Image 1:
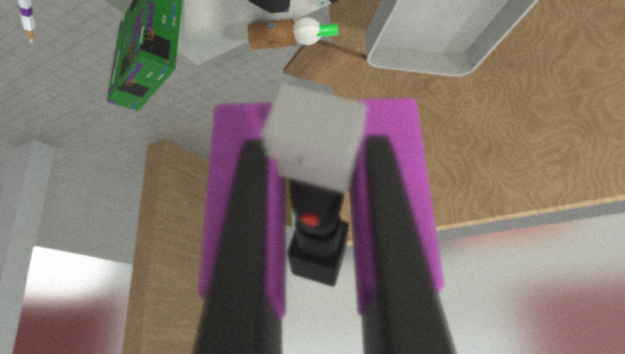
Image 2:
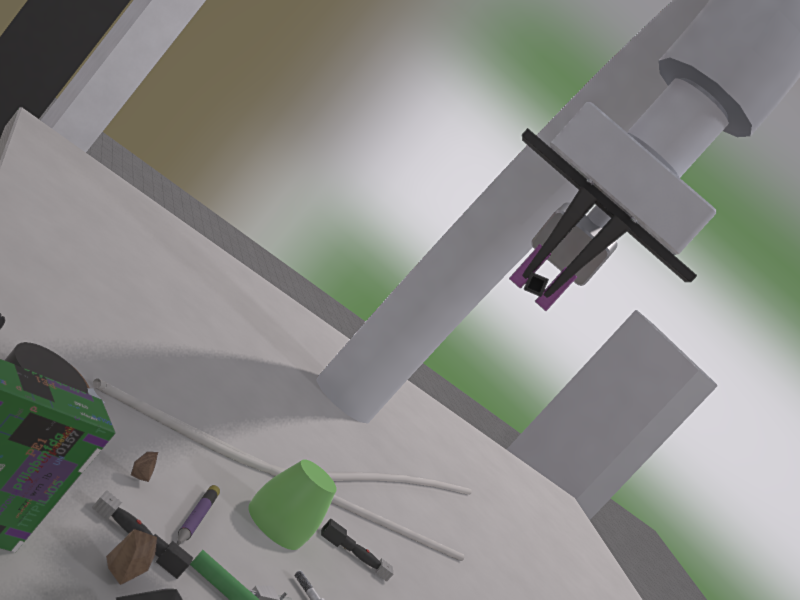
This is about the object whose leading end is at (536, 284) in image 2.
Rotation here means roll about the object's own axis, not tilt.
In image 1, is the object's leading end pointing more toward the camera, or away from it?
Away

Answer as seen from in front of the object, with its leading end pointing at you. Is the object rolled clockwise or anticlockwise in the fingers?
Anticlockwise

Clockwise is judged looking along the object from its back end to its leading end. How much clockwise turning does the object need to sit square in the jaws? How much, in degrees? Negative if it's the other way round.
-19

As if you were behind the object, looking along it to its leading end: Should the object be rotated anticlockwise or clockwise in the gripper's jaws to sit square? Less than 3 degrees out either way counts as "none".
Anticlockwise
